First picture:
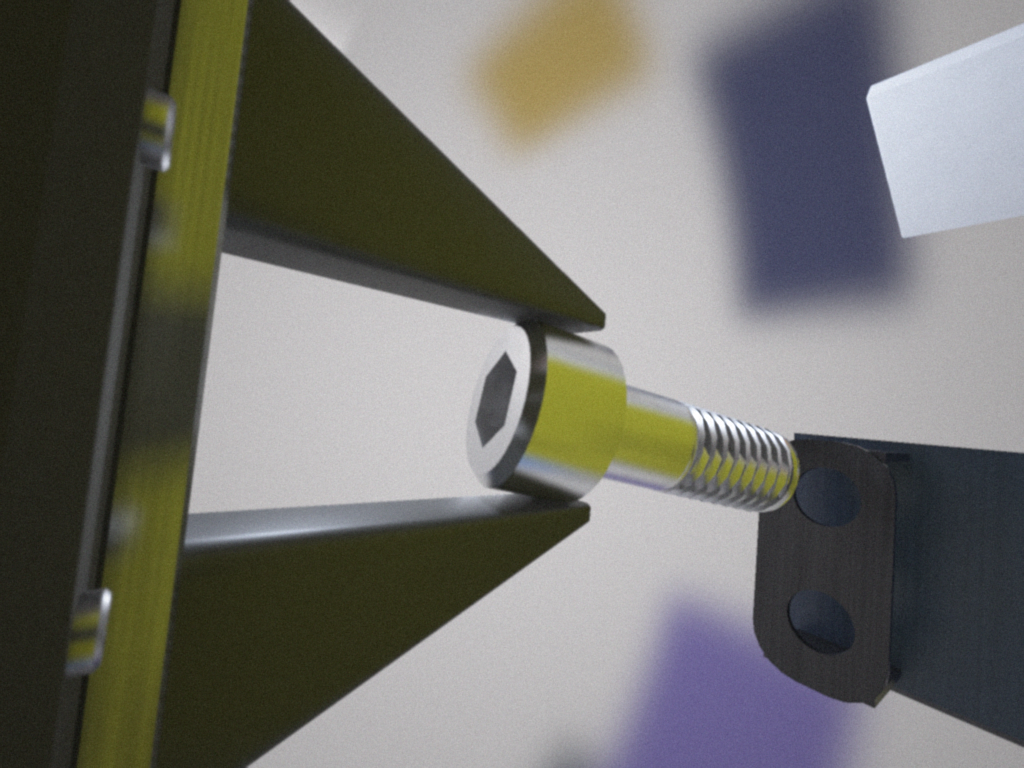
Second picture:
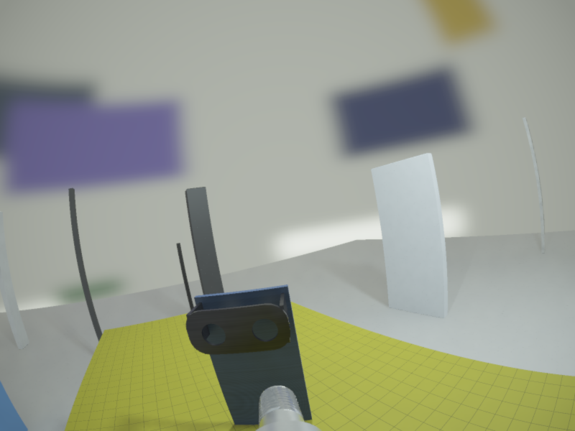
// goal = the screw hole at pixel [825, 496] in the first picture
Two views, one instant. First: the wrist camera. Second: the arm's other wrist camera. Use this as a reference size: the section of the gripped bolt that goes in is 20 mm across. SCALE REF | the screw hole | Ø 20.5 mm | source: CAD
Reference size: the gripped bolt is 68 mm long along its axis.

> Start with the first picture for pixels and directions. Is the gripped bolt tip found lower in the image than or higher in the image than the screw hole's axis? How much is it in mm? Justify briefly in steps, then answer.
Tip at [760, 470], screw hole at [825, 496]
Gap along the axis ≈ 75.7 mm
Pushed straight in, it lands at [860, 467]
Its miss has a component of 26.6 px toward the top of the picture
Scale that way ≈ 3.07 px/mm
Offset = 26.6 / 3.07 = 8.7 mm
Answer: 8.7 mm higher
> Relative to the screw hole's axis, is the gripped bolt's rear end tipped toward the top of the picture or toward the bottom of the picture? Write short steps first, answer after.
Tip at [760, 470]
50 mm back along its center line: [580, 422]
If it were straight, that would be at [626, 475]
The difference has a component of 63.8 px toward the top of the picture
At about 5.62 px/mm, that's 63.8 / 5.62 = 11.4 mm
Its rear end leans asin(11.4 / 50) = 13° that way, so its tip points toward the bottom of the picture
Answer: Up
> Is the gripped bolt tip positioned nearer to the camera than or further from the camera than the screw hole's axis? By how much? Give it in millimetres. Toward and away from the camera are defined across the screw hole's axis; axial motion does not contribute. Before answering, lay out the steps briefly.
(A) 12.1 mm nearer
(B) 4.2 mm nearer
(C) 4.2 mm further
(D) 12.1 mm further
The first picture: tip at [760, 470], screw hole at [825, 496]
The second picture: tip at [277, 400], screw hole at [264, 330]
Let g be the gap along the axis, d the offset away from the first picture's camera, and s the offset downward in the first picture
s ≈ -8.7 mm
In the first picture it looks 10.6 mm out along the axis: 0.3 g + 0.95 d + 0.07 s = 10.6
In the second picture it looks 37.8 mm out along the axis: 0.45 g - 0.7 d + 0.55 s = 37.8
Solving: g = 75.8 mm, d = -12.1 mm
Answer: A
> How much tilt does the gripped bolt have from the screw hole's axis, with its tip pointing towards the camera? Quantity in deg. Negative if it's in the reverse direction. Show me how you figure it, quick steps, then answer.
Tip at [760, 470]
50 mm back along its center line: [580, 422]
If it were straight, that would be at [626, 475]
The difference has a component of 46.6 px further from the camera
At about 4.36 px/mm, that's 46.6 / 4.36 = 10.7 mm
Its rear end leans asin(10.7 / 50) = 12° that way, so its tip points nearer to the camera
Answer: +12
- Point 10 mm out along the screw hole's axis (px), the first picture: [814, 498]
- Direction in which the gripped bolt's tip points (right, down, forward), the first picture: [0.90, 0.26, 0.36]
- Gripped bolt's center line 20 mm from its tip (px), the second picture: [280, 417]
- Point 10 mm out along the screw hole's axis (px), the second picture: [263, 336]
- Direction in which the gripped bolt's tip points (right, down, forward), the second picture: [-0.10, 0.29, 0.95]
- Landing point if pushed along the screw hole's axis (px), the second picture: [281, 338]
